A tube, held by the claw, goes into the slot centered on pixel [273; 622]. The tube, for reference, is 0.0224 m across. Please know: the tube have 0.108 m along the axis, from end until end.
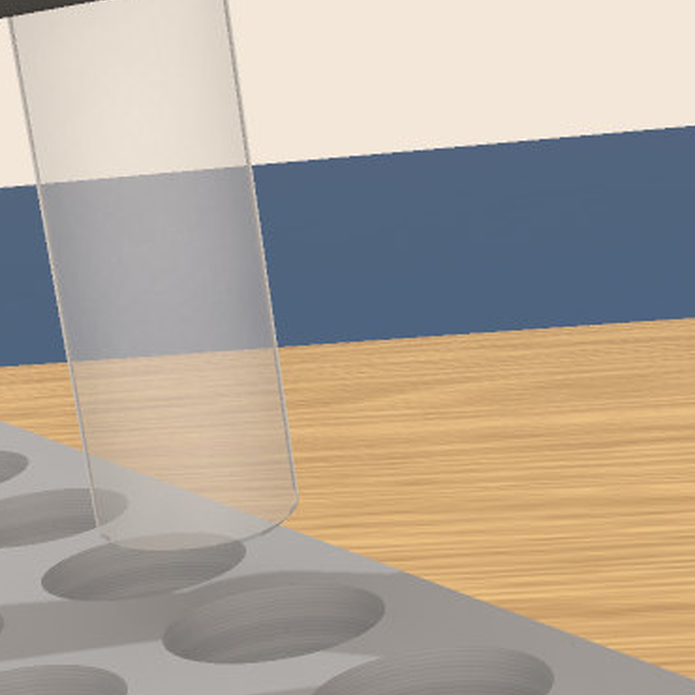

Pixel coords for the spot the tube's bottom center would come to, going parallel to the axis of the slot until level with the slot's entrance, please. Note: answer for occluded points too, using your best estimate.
(213, 604)
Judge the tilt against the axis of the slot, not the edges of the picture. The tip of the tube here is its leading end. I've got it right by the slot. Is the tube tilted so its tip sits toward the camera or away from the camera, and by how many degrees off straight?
Tip away from the camera, 4°
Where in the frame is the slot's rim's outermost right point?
(384, 604)
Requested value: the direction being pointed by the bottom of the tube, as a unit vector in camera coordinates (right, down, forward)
[0.11, 0.92, 0.38]
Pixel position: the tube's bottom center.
(199, 520)
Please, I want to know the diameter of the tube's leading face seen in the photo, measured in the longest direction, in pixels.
183 px
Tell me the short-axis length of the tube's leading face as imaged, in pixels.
62 px
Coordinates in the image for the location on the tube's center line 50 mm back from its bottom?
(127, 66)
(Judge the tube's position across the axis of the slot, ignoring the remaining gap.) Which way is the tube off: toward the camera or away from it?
Away from the camera, 9 mm.
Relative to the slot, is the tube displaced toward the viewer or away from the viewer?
Away from the viewer
